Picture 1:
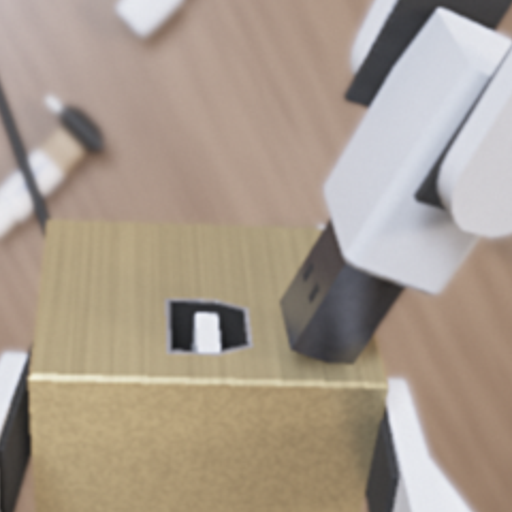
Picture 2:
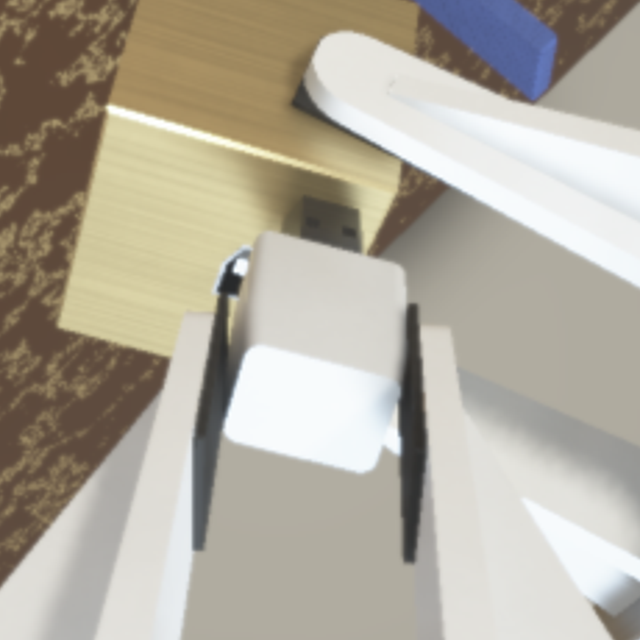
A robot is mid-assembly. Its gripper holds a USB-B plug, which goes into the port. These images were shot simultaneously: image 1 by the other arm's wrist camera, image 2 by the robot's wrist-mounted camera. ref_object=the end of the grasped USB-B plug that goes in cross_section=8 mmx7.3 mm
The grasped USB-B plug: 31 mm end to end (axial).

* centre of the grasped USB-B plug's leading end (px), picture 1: (315, 338)
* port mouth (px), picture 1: (208, 326)
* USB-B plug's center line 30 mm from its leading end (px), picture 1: (489, 71)
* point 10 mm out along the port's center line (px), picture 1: (215, 243)
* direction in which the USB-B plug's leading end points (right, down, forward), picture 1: [-0.41, 0.70, 0.59]
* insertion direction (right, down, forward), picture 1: [-0.05, 0.74, 0.67]
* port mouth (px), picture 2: (264, 279)
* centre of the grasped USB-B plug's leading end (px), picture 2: (321, 234)
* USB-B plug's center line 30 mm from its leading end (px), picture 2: (312, 400)
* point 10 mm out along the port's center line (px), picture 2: (250, 354)
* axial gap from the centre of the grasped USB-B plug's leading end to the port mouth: 1.4 mm
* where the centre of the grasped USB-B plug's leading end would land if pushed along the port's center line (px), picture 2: (323, 223)
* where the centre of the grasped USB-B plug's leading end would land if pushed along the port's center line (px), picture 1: (313, 349)

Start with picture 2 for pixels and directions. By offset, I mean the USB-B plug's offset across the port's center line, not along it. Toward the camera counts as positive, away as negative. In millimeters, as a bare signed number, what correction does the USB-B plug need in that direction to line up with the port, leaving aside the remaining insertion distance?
-9.8

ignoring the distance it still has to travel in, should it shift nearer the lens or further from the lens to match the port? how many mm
further from the lens, 9.8 mm

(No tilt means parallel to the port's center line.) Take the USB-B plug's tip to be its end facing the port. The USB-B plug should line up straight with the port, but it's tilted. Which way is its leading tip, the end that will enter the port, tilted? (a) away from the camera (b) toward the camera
a

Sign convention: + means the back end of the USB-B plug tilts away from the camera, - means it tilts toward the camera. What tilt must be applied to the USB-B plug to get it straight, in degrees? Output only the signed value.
+21

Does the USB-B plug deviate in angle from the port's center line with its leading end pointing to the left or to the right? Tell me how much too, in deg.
left, 2°

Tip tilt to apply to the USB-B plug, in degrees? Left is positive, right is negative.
-2°

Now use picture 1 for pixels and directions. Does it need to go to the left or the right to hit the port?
left

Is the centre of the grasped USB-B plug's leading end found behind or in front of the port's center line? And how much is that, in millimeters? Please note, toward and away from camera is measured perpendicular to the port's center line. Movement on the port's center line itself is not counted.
in front, 1.6 mm

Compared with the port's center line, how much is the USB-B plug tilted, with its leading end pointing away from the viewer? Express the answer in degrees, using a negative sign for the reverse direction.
-5

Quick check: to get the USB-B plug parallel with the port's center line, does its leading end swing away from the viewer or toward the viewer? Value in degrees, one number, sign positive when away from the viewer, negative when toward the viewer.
+5
